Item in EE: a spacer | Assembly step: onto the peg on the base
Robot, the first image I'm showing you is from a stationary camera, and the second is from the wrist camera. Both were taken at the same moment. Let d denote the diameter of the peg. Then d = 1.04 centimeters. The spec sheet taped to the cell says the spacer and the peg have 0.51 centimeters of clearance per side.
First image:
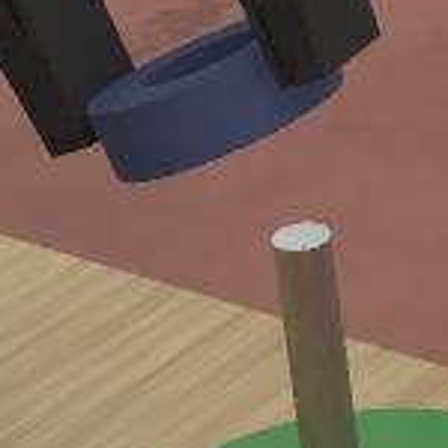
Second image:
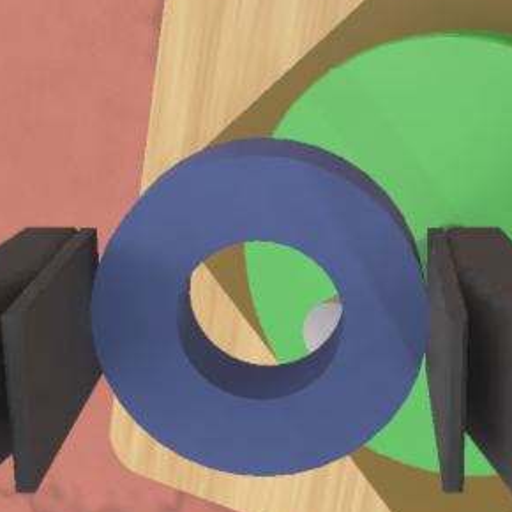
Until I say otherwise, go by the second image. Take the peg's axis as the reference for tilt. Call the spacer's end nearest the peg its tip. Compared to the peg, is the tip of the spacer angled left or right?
Left.
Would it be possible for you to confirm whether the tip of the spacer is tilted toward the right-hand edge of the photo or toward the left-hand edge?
It is tilted toward the left-hand edge.
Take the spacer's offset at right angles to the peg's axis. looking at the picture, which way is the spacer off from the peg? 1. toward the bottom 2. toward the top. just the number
2
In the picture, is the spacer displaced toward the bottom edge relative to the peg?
No
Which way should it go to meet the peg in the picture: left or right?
Left
